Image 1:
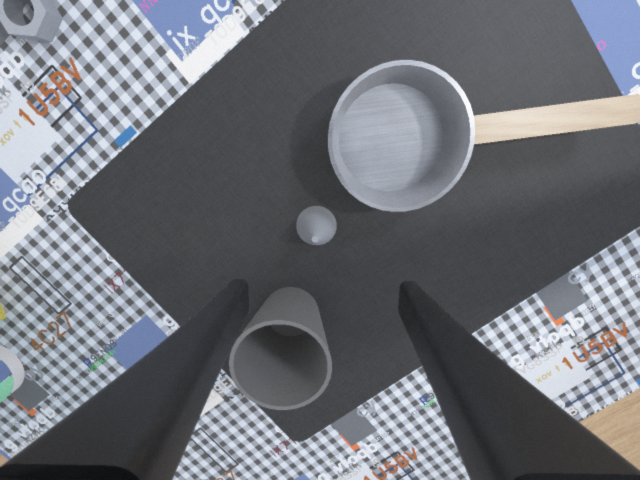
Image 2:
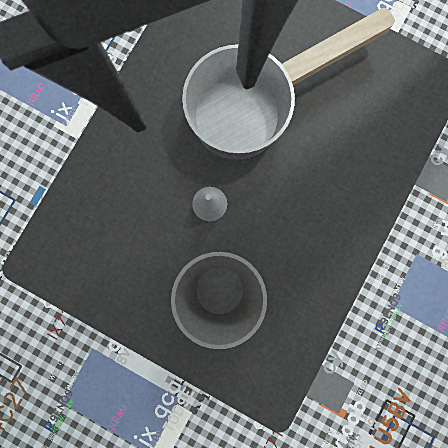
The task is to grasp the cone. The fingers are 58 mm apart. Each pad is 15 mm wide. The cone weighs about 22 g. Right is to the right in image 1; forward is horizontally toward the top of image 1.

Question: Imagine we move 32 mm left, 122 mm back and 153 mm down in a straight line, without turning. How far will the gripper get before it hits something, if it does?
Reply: About 170 mm
